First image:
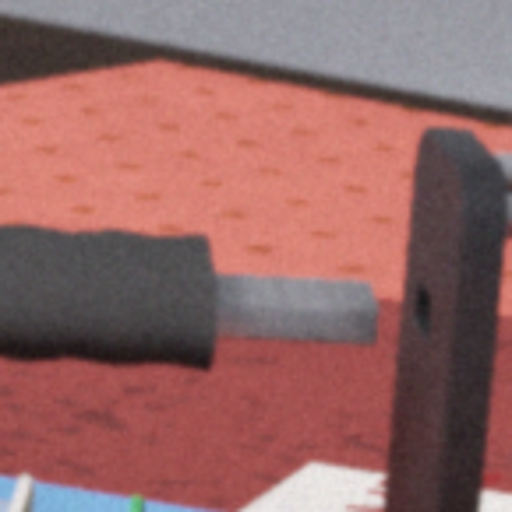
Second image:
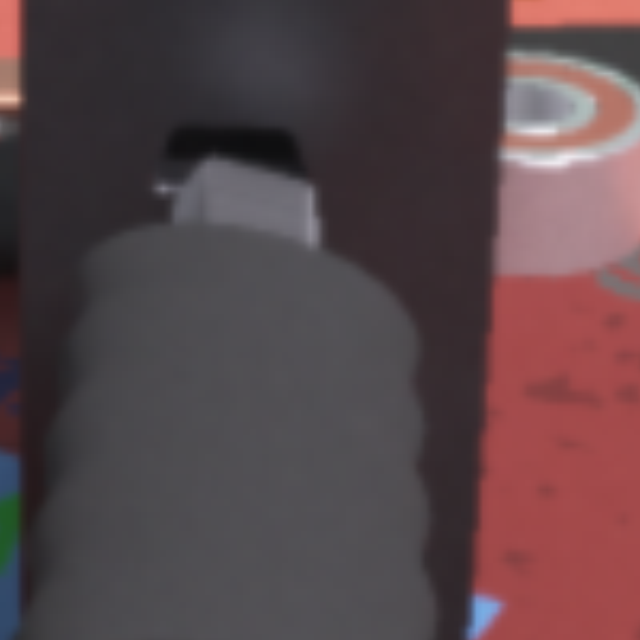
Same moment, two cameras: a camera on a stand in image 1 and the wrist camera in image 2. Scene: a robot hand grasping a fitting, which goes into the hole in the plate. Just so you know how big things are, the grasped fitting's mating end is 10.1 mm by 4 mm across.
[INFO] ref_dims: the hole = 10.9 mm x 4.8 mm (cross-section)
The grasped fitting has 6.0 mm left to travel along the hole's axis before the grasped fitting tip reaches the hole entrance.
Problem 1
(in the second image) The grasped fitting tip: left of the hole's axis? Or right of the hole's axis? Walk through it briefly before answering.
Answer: Tip at x=252, y=194, hole at x=231, y=159
Gap along the axis ≈ 6.0 mm
Pushed straight in, it lands at x=255, y=157
Its miss has a component of 23.3 px right
Scale that way ≈ 14.2 px/mm
Offset = 23.3 / 14.2 = 1.6 mm
So: right
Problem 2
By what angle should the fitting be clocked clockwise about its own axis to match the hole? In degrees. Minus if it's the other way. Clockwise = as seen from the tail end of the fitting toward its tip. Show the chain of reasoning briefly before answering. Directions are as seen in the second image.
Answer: Across its tip, its midline runs from x=186, y=176 to x=317, y=211
Matched to the hole, that would run from x=184, y=192 to x=320, y=196
So it's rolled about 15° clockwise
So: -15
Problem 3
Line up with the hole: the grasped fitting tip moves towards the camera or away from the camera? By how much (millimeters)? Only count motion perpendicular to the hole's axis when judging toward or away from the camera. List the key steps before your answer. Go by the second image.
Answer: The second image: tip at x=252, y=194, hole at x=231, y=159
The first image: tip at x=372, y=310, hole at x=422, y=311
Let g be the gap along the axis, d the offset away from the second image's camera, and s the offset to the right in the second image
s ≈ 1.6 mm
In the second image it looks 2.2 mm out along the axis: 0.43 g + 0.9 d - 0.01 s = 2.2
In the first image it looks 5.6 mm out along the axis: 0.99 g + 0.05 d - 0.17 s = 5.6
Solving: g = 6.0 mm, d = -0.4 mm
So: away, 0.4 mm
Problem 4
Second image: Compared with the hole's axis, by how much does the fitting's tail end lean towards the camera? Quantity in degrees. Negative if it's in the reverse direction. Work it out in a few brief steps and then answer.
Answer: If it were straight, the fitting would be seen about 26° from end-on
It's seen about 25° from end-on
Its tail end leans 26 - 25 = 1° towards the camera, so its tip points away from the camera
So: 1
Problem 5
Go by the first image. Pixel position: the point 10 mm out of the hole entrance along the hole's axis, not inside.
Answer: x=334, y=307
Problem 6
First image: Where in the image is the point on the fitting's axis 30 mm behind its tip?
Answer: x=106, y=296
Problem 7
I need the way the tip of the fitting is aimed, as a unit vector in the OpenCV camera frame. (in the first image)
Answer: [0.99, 0.04, 0.11]
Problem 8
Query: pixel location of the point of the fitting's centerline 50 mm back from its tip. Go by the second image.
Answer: x=232, y=599
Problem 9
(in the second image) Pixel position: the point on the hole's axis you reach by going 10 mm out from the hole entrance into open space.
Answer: x=225, y=223
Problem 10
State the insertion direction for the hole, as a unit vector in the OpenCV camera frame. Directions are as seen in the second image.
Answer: [-0.04, -0.36, 0.93]
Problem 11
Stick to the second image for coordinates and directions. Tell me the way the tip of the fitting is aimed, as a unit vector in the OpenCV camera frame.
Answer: [-0.05, -0.34, 0.94]
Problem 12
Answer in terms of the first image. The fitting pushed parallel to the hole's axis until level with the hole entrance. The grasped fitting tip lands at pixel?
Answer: x=425, y=312
